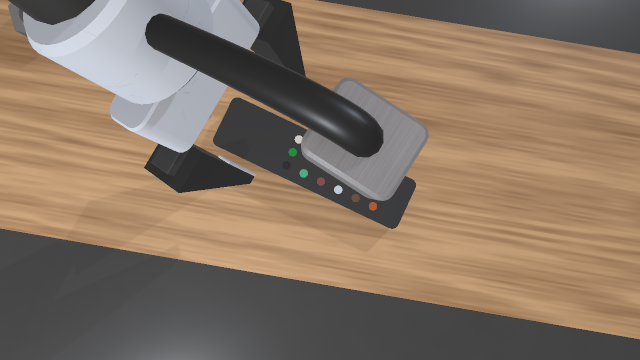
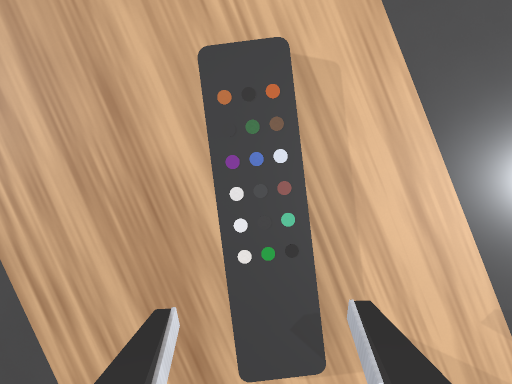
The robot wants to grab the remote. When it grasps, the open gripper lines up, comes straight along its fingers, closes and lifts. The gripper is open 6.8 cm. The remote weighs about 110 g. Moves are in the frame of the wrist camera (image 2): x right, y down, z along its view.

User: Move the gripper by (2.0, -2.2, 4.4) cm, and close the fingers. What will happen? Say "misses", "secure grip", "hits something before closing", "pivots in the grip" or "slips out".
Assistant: hits something before closing

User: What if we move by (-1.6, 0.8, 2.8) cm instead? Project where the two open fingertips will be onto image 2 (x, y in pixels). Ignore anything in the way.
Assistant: (159, 310) and (299, 304)

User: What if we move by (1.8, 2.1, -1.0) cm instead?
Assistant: (219, 381) and (403, 373)
